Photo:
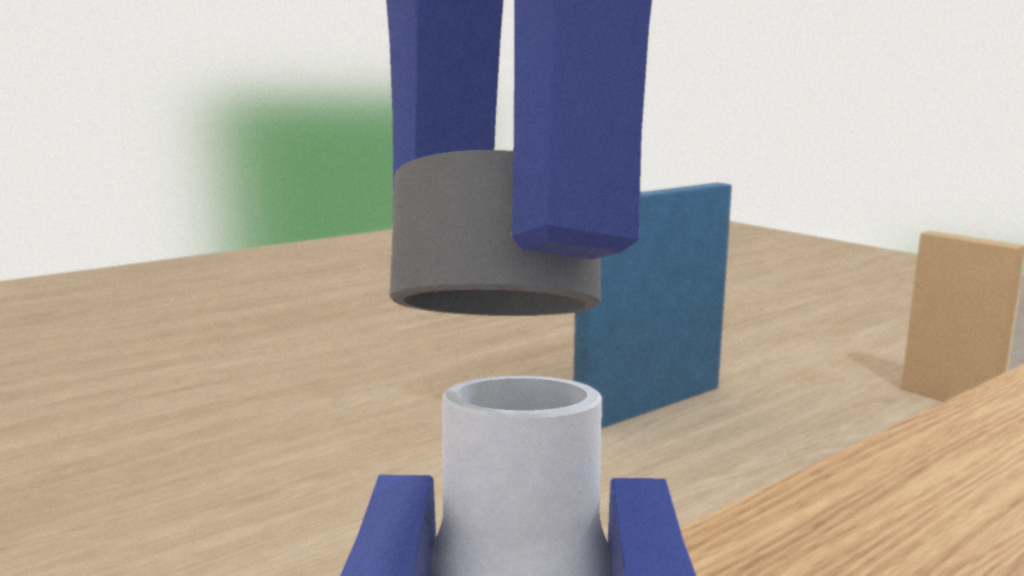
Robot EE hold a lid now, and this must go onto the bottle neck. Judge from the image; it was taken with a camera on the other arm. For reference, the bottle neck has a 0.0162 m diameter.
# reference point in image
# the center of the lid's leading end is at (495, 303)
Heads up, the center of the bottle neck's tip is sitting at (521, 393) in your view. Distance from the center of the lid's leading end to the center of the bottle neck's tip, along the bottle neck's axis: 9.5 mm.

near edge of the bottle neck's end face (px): (523, 414)
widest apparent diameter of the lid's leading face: 210 px
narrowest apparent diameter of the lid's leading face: 28 px
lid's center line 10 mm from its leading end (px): (497, 204)
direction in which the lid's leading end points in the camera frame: [-0.02, 0.99, -0.15]
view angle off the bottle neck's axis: 76°
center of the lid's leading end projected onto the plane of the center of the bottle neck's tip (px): (494, 397)
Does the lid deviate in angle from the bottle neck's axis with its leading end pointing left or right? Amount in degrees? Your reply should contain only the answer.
1° left
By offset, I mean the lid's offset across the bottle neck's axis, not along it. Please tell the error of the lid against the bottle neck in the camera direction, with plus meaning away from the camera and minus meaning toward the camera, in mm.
-1.9 mm
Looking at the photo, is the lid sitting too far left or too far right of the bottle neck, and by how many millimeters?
Too far left, 2.7 mm
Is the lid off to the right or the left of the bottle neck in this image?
The left
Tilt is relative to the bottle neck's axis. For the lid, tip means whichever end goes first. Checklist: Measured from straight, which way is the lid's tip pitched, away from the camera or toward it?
The tip is pitched 16° toward the camera.
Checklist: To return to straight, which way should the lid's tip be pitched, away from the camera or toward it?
The tip should be pitched 16° away from the camera.
